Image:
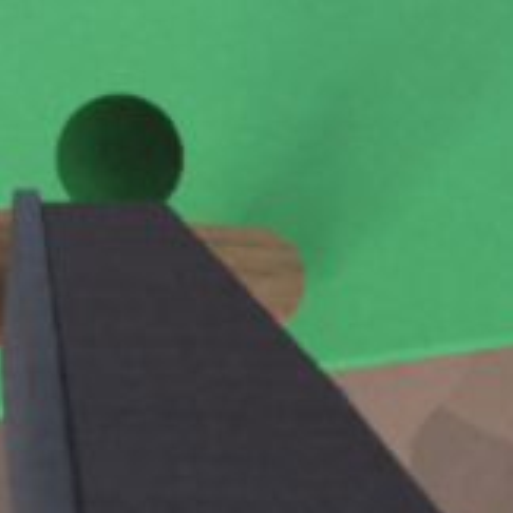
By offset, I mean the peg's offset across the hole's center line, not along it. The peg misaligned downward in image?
Yes

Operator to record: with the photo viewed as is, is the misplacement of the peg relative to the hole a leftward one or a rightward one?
Rightward
